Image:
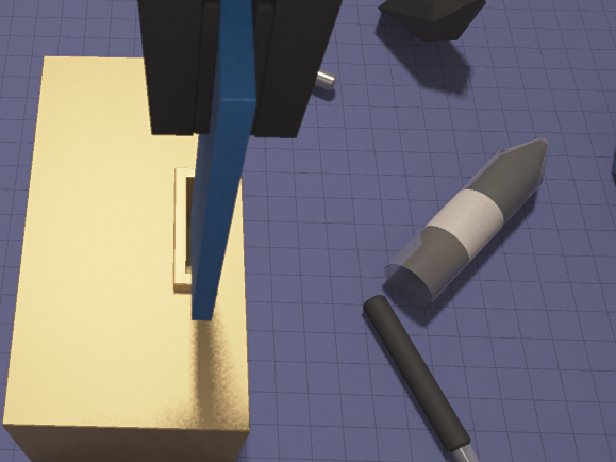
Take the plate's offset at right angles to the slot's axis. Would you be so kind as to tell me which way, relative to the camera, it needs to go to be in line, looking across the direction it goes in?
Away from the camera
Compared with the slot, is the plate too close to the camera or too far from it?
Too close
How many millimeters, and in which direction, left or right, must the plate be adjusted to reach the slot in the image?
2.5 mm, left
